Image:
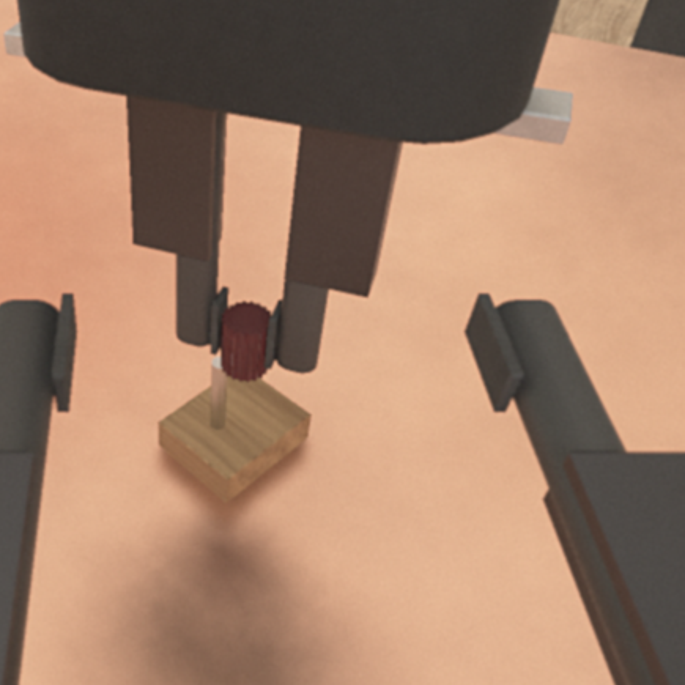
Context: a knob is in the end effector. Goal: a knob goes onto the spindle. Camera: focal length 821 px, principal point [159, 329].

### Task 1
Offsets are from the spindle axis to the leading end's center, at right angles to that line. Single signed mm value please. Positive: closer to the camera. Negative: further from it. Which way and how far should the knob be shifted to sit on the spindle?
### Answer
-3.4
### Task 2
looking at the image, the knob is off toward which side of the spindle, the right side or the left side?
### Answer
the right side
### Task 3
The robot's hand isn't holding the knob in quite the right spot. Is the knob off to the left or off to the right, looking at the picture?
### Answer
It's off to the right.
